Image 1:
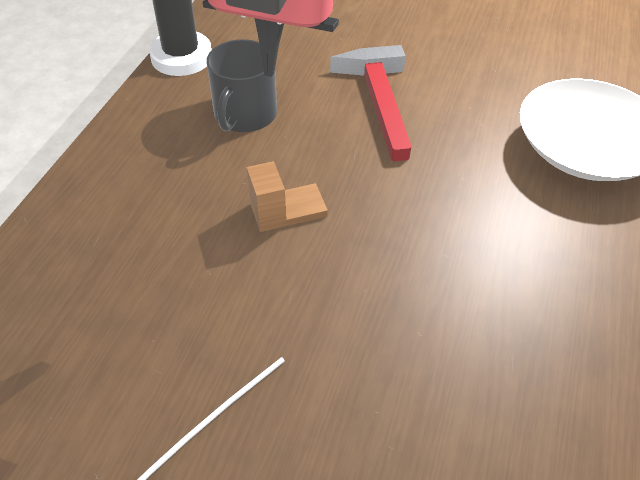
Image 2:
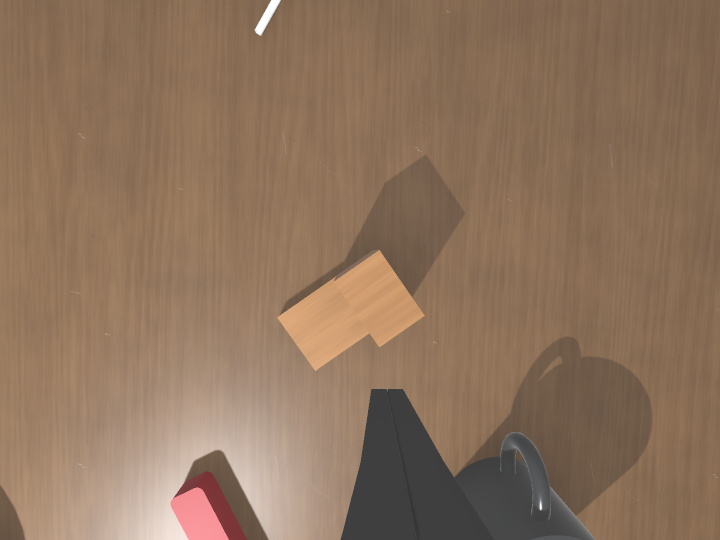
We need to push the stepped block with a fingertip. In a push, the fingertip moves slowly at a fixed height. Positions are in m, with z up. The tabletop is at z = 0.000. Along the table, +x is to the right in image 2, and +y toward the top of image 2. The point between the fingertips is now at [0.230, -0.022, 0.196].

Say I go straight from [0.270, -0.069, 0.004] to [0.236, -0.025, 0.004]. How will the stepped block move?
It slides along with almost no turn.
